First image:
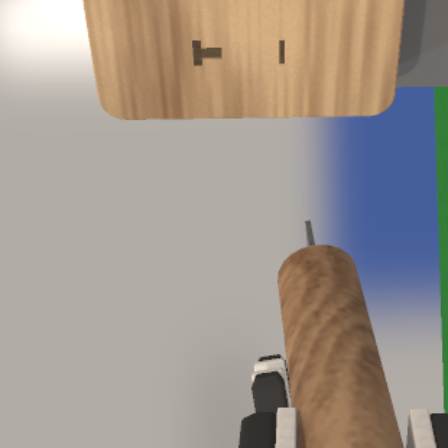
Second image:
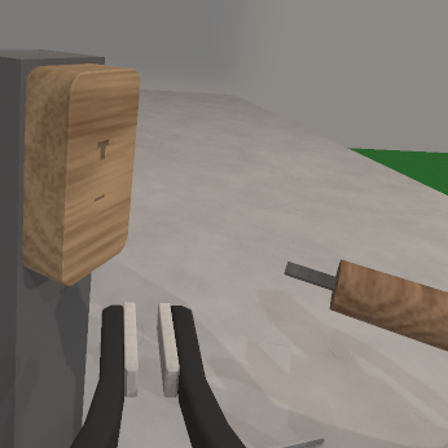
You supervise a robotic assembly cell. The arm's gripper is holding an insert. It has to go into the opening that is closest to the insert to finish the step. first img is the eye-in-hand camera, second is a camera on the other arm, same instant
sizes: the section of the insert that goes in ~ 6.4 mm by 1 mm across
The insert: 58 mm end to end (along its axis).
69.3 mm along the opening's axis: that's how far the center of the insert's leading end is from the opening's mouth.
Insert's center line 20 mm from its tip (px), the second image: [359, 292]
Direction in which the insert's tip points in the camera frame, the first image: [-0.10, -0.47, 0.88]
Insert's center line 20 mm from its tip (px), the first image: [322, 309]
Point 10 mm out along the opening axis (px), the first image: [283, 71]
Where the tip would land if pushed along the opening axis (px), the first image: [292, 53]
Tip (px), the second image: [285, 267]
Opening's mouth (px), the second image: [99, 198]

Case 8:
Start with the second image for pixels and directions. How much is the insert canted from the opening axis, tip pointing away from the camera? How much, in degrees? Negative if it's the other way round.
-6.6

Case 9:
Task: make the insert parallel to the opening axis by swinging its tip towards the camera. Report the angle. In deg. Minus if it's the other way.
-6.6
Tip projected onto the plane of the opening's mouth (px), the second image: [99, 205]
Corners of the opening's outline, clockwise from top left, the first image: [279, 40], [284, 40], [284, 64], [279, 64]
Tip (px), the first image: [308, 234]
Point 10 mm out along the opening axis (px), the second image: [121, 205]
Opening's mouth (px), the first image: [282, 52]

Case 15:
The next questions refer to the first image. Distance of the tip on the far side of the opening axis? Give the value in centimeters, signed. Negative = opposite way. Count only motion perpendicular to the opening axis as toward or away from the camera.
+0.04

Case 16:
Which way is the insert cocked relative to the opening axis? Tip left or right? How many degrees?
3.3° left

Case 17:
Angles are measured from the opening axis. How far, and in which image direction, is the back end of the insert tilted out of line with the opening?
3.3° to the right

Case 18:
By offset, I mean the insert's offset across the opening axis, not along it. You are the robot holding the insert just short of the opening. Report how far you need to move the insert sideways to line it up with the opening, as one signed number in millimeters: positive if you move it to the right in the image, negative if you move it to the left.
-2.7 mm

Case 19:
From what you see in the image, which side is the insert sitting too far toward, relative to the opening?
The right
